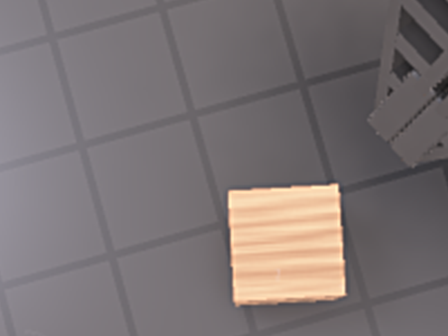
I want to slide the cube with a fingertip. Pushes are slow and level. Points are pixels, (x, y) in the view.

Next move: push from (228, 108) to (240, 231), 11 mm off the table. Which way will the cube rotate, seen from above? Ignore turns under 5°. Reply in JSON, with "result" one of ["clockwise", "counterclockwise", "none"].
{"result": "counterclockwise"}
